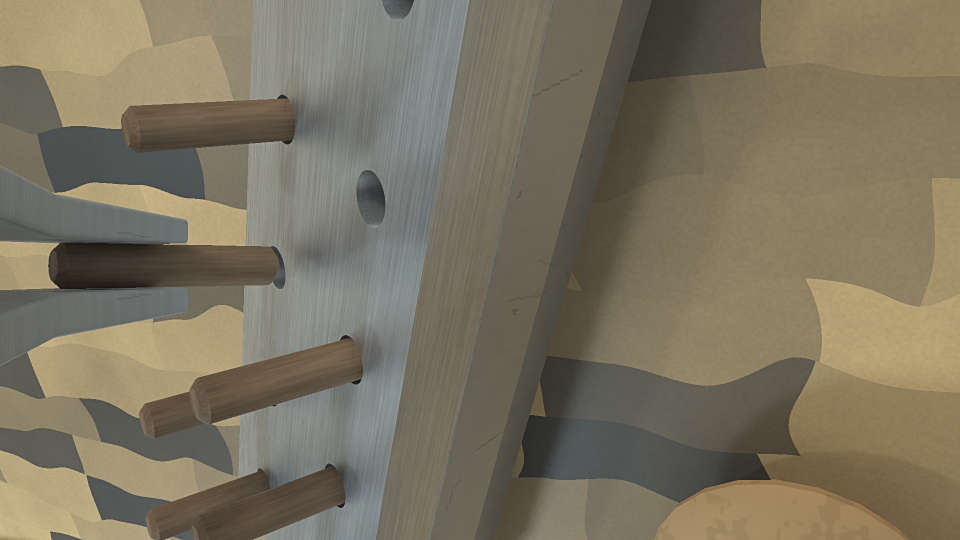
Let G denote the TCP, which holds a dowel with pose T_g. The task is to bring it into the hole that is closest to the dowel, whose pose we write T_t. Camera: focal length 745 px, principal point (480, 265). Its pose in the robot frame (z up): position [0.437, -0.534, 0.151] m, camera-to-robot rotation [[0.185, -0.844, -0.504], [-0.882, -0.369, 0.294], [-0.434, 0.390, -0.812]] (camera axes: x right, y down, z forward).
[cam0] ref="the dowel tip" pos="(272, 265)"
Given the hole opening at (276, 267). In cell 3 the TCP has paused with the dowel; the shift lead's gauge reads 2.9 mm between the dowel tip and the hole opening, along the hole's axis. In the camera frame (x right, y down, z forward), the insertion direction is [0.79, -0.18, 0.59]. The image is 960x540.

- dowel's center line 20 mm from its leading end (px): (173, 265)
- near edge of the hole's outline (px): (284, 266)
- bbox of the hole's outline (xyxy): [267, 246, 285, 289]
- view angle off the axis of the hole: 69°
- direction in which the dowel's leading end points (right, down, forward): [0.70, 0.00, 0.71]
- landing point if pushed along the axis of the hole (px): (286, 263)
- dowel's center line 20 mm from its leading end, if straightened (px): (169, 284)
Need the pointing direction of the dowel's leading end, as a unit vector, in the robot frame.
[-0.23, -0.41, -0.88]
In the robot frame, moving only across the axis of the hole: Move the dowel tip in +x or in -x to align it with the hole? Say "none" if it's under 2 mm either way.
-x
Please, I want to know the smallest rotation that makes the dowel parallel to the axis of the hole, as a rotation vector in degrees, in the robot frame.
[-2, -12, 6]
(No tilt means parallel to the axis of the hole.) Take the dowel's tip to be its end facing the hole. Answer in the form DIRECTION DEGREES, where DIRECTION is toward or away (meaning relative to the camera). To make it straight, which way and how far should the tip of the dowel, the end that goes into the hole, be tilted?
toward 10
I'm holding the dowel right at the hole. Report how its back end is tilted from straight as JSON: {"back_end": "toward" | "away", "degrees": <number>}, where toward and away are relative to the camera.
{"back_end": "toward", "degrees": 10}
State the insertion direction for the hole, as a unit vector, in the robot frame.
[0.00, -0.46, -0.89]
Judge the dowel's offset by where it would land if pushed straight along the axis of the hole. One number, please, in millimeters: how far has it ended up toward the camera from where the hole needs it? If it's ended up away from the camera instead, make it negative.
+5.8 mm
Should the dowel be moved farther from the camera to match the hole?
Yes
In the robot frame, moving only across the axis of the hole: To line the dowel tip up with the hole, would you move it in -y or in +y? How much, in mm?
4.0 mm +y
